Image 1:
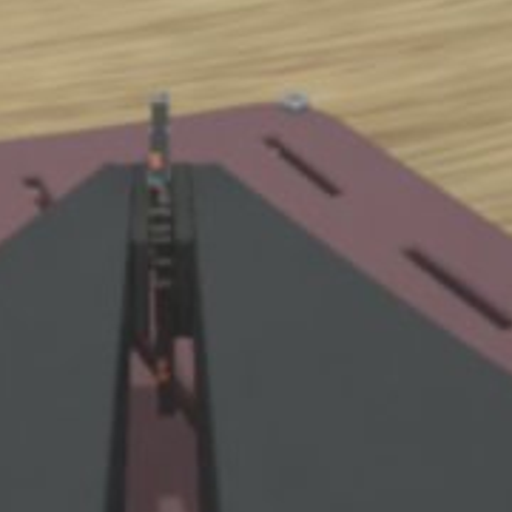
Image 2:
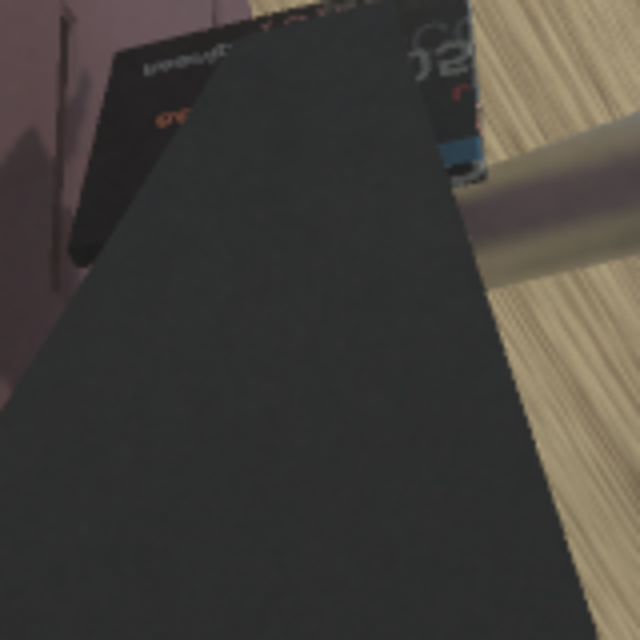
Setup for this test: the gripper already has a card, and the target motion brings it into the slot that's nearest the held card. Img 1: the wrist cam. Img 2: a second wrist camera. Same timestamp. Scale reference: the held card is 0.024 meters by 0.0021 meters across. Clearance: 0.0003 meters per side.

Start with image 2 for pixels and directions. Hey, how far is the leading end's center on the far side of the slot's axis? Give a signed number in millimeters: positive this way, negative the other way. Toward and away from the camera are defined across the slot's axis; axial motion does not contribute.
-0.6
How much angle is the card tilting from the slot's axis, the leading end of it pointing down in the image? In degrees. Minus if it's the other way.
3
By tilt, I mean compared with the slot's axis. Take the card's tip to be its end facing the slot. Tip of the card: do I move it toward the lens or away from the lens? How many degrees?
Toward the lens, 2°
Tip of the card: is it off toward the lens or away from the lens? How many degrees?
Away from the lens, 2°
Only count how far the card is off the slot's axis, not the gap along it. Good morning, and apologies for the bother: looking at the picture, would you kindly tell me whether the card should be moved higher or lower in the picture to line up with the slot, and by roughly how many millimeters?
Higher, by 1.1 mm
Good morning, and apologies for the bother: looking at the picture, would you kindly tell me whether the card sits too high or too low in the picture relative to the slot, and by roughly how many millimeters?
Too low, by 1.1 mm
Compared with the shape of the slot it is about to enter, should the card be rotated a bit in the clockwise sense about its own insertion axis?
No
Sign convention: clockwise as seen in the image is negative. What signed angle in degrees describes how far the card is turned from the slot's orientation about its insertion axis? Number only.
-23
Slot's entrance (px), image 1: (162, 368)
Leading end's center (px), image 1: (167, 357)
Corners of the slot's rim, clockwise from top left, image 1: (116, 319), (136, 315), (216, 422), (194, 428)
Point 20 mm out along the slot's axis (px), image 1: (167, 237)
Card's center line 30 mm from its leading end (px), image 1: (159, 147)
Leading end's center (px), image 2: (96, 151)
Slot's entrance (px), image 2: (65, 144)
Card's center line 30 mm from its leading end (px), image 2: (449, 70)
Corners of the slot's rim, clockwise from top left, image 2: (64, 8), (76, 23), (66, 295), (52, 282)
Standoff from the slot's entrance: 2.8 mm
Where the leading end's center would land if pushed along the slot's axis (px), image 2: (64, 157)
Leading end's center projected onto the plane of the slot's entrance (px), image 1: (166, 373)
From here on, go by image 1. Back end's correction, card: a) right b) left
a
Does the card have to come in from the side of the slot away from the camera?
No
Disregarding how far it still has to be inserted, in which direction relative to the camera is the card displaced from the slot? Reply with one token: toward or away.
toward
